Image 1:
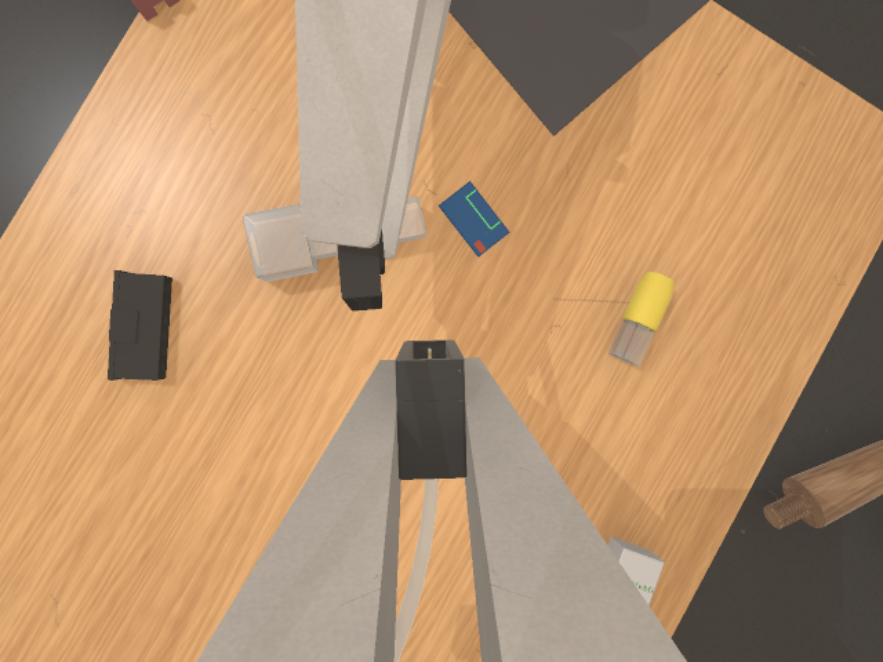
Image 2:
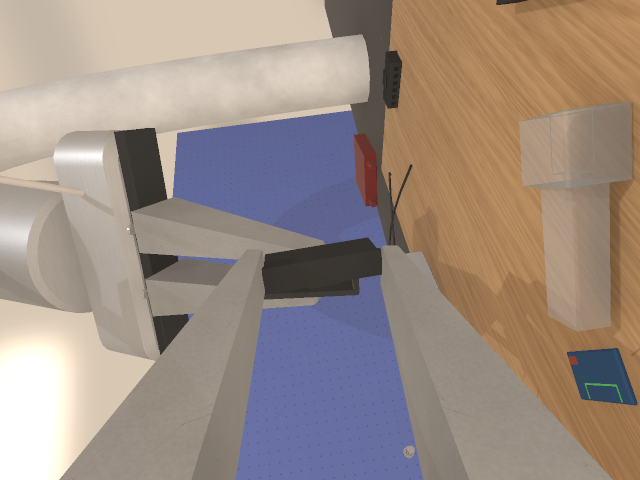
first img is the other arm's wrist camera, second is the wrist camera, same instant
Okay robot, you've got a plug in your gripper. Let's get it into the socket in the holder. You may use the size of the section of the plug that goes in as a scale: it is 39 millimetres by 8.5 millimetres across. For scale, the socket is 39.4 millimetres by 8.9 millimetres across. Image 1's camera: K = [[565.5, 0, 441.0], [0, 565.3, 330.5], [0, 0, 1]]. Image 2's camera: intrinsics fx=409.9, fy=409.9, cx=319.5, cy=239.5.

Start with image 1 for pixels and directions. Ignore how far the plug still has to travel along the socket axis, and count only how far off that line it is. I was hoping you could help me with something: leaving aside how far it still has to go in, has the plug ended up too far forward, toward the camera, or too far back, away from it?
back
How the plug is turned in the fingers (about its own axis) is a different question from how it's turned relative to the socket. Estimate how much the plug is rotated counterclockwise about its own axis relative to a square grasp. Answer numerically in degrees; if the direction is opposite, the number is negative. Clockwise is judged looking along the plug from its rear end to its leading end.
6
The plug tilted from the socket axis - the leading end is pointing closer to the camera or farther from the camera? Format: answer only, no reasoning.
Closer
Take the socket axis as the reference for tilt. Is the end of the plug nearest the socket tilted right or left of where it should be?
right
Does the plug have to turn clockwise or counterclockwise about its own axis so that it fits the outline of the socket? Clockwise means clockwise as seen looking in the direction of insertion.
Clockwise
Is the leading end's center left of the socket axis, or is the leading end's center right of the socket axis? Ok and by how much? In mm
15.2 mm left
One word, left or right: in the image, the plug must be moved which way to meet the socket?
right
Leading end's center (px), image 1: (364, 304)
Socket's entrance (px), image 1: (429, 348)
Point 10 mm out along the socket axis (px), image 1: (428, 306)
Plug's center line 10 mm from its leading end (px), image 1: (361, 264)
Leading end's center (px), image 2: (318, 256)
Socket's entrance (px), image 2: (305, 282)
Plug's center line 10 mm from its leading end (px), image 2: (321, 264)
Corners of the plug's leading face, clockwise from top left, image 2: (265, 254), (367, 237), (370, 258), (269, 275)
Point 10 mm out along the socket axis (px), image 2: (304, 293)
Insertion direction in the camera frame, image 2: [-0.01, -0.33, 0.94]
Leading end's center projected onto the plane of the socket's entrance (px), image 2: (318, 246)
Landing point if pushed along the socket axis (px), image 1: (366, 347)
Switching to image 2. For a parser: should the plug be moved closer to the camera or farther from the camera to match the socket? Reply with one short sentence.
It should be moved farther from the camera.
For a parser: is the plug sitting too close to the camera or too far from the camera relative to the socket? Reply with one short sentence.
It is too close to the camera.
